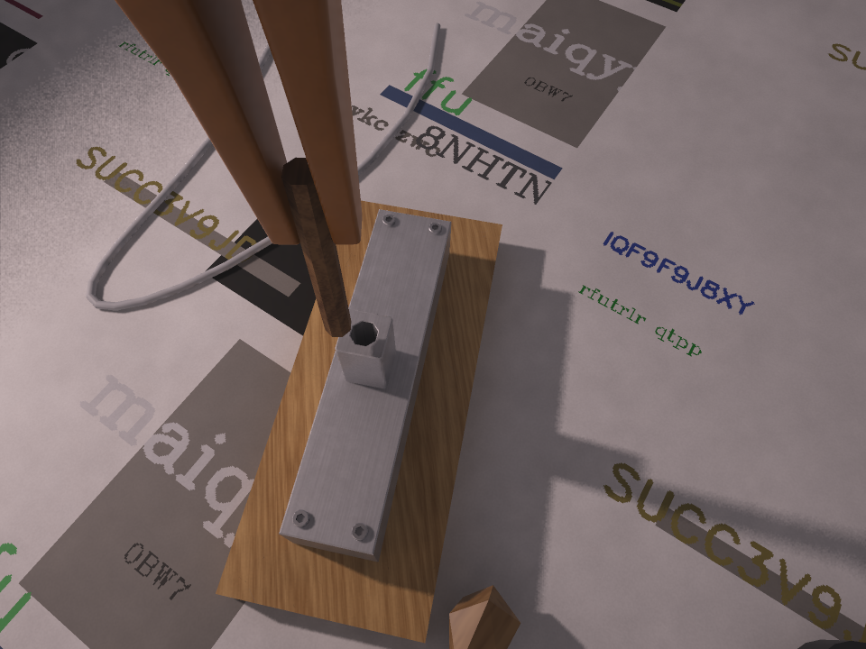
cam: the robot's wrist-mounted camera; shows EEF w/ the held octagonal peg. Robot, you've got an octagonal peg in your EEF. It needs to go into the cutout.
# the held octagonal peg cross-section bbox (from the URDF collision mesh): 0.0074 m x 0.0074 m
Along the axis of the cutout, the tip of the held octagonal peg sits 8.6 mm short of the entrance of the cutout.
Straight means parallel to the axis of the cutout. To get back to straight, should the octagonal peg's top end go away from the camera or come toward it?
Toward
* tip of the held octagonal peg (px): (338, 325)
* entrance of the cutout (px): (364, 333)
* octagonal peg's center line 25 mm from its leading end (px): (326, 277)
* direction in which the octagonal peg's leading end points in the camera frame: [-0.02, 0.49, 0.87]
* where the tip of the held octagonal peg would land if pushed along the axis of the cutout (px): (342, 338)
